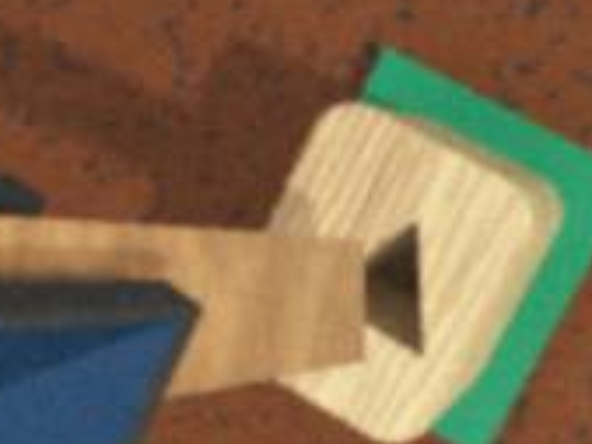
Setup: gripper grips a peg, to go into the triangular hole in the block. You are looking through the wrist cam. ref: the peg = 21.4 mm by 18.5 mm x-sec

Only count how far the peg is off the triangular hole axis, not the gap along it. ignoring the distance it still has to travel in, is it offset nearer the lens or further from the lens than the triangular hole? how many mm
further from the lens, 3.0 mm
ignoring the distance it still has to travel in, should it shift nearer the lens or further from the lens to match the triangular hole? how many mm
nearer the lens, 3.0 mm
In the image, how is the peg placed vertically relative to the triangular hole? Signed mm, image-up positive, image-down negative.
+1.3 mm
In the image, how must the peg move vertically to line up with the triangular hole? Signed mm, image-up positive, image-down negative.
-1.3 mm
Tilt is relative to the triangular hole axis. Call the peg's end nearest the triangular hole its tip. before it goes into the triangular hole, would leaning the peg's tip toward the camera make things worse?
yes
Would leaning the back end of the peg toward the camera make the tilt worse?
No
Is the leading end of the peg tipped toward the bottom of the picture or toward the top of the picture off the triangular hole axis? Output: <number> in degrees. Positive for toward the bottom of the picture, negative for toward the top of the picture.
+8
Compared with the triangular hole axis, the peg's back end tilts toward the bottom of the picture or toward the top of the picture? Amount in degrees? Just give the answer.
Up, 8 deg
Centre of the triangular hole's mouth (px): [380, 290]
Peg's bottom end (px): [333, 300]
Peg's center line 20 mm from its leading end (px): [272, 303]
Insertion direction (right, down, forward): [0.27, -0.11, 0.96]
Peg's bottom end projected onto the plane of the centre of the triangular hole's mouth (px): [364, 289]
